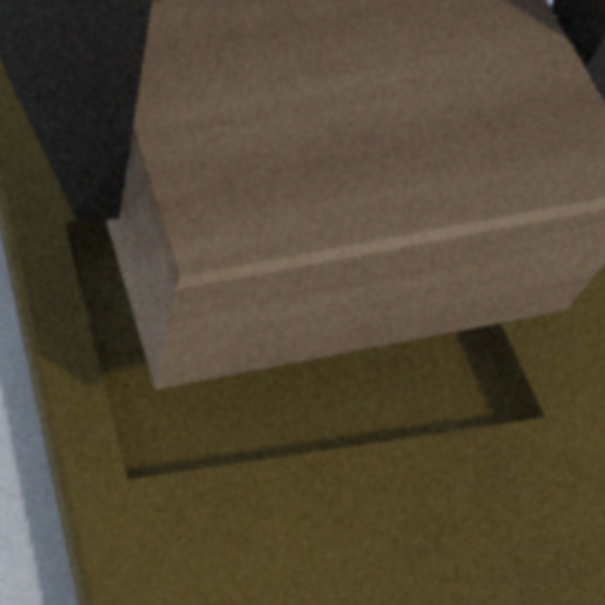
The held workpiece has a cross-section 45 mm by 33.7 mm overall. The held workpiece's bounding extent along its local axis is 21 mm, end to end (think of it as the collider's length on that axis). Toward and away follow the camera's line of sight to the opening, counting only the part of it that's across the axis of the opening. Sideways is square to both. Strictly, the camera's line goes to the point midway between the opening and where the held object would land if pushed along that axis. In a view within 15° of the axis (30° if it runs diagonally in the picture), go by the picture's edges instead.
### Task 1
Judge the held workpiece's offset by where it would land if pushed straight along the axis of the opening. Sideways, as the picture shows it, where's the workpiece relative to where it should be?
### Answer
Too far left

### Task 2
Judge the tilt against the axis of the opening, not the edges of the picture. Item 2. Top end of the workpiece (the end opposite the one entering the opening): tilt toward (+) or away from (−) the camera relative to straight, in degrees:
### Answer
5°

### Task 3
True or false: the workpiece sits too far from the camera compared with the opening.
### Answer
True

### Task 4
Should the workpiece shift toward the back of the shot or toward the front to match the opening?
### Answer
Toward the front

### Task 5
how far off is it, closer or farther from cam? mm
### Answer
farther, 5 mm

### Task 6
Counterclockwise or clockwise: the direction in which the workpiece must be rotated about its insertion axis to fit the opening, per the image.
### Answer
clockwise

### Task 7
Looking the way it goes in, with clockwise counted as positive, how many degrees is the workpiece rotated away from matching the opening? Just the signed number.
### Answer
-2

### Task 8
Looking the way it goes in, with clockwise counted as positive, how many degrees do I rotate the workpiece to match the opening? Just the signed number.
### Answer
+2
